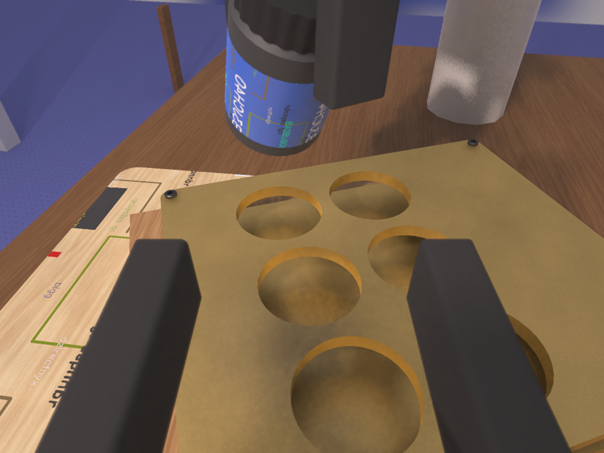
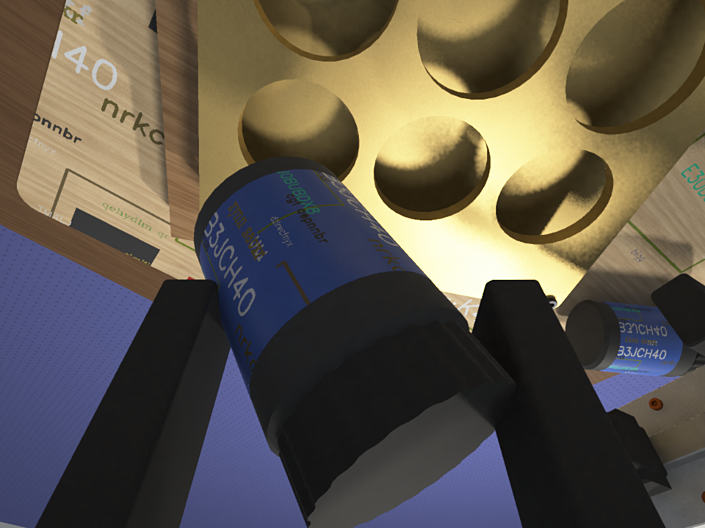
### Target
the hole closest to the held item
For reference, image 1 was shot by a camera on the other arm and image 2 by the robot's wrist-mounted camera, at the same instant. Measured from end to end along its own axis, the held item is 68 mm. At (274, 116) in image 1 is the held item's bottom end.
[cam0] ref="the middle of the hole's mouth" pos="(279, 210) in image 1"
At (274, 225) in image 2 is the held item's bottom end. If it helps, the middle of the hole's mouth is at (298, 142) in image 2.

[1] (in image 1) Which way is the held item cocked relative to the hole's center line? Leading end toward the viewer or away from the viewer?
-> Away

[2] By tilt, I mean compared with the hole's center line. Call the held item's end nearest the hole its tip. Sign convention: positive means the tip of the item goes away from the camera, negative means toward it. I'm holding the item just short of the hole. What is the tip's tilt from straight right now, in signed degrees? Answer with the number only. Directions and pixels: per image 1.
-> 28

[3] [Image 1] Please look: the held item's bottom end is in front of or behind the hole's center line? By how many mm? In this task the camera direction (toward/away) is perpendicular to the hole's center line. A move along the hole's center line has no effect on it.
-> Behind, 0.3 mm

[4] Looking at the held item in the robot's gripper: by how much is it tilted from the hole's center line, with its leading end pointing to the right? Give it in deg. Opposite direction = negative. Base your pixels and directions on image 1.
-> -9
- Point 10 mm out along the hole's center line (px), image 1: (278, 195)
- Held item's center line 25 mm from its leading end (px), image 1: (283, 75)
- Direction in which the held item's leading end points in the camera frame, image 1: [-0.20, 0.37, 0.91]
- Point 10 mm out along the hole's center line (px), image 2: (295, 155)
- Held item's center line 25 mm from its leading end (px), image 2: (312, 287)
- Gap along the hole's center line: 51.4 mm
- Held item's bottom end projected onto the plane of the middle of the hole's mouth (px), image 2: (298, 142)
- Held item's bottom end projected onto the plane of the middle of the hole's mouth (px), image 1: (279, 210)
